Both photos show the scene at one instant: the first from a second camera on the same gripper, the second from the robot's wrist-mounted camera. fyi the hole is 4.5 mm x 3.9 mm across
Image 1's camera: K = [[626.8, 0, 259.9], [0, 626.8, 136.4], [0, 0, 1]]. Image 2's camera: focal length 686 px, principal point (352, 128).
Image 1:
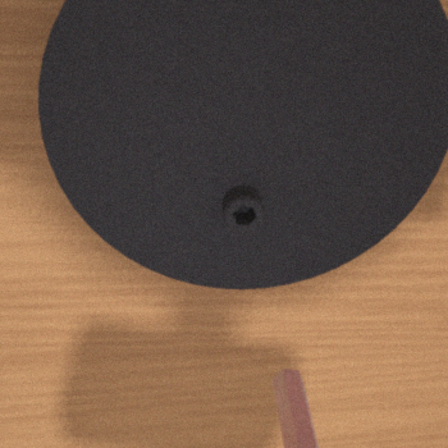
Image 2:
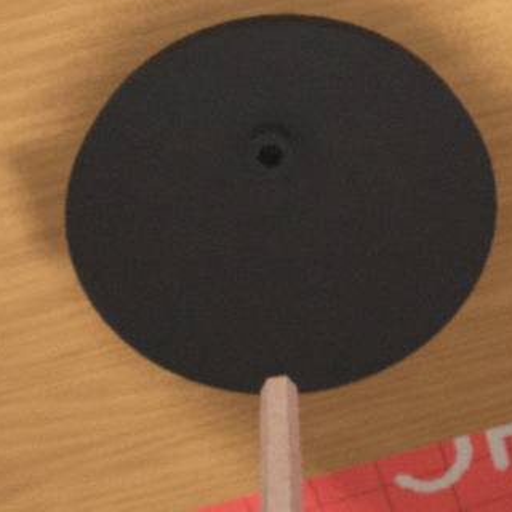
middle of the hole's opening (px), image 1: (244, 215)
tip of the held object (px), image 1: (287, 378)
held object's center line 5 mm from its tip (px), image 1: (294, 413)
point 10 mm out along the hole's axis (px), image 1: (250, 246)
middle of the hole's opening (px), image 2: (270, 156)
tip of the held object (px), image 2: (278, 387)
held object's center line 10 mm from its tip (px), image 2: (280, 471)
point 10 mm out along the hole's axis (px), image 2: (271, 186)
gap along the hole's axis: 44.0 mm
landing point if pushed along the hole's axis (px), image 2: (274, 182)
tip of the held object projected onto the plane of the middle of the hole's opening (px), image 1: (250, 192)

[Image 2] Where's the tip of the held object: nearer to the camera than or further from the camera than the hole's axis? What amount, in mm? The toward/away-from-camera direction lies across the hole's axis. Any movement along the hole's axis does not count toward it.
4.7 mm further

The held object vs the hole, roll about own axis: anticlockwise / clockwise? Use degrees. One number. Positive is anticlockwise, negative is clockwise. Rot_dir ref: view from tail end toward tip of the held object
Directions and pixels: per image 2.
0

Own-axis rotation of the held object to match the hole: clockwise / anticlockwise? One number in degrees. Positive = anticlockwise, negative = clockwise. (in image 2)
0
